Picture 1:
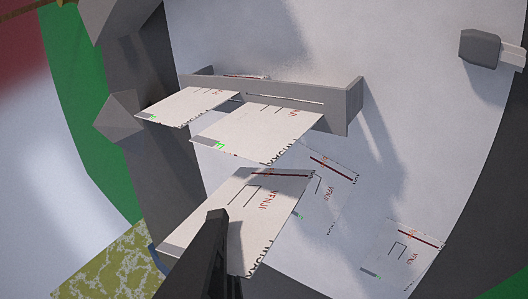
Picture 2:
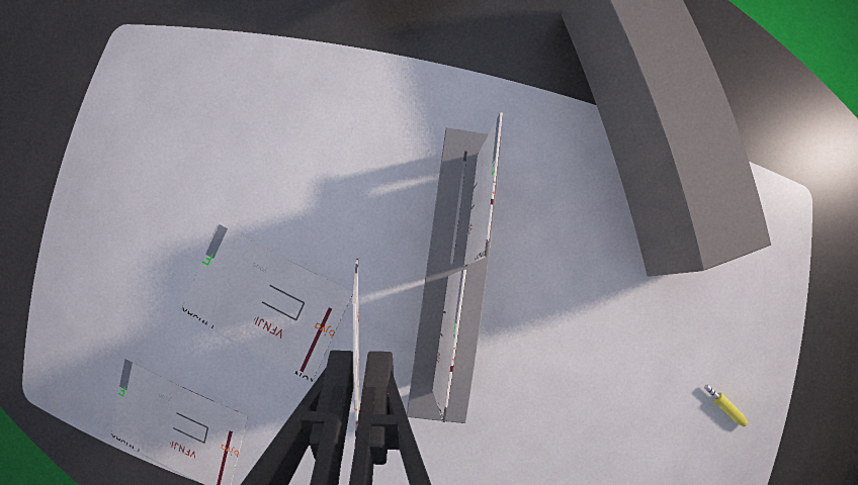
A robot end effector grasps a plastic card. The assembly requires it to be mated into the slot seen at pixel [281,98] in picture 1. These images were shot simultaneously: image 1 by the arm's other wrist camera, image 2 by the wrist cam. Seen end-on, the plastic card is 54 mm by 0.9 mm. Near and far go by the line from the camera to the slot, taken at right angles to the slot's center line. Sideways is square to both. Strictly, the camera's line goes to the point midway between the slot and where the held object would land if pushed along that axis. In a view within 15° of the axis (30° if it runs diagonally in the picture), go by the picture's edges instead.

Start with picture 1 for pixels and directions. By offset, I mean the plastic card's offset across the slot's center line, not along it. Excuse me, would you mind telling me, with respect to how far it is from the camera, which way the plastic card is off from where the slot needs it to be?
Too far from the camera

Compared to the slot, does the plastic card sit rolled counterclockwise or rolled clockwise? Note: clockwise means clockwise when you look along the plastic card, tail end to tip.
counterclockwise

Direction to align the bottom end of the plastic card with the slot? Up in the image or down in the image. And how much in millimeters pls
up, 31.0 mm

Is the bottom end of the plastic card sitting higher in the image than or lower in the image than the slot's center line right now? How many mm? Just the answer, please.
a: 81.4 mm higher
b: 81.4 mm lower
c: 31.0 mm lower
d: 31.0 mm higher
c

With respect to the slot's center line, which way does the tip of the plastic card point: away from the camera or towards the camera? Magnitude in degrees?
away, 12.9 degrees
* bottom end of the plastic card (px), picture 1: (276, 168)
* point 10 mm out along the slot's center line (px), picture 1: (271, 104)
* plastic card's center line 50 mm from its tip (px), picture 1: (236, 215)
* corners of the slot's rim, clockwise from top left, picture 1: (246, 92), (322, 103), (322, 105), (247, 94)
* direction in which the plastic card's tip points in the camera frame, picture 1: [0.43, -0.43, 0.79]
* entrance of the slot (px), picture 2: (456, 336)
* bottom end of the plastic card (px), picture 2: (357, 319)
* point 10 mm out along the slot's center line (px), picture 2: (458, 338)
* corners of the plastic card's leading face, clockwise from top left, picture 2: (356, 259), (358, 259), (359, 374), (357, 374)
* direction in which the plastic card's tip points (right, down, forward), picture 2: [-0.15, -0.10, 0.98]
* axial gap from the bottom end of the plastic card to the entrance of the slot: 11.6 mm
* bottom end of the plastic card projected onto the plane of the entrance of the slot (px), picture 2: (360, 317)
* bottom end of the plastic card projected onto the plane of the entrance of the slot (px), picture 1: (285, 159)
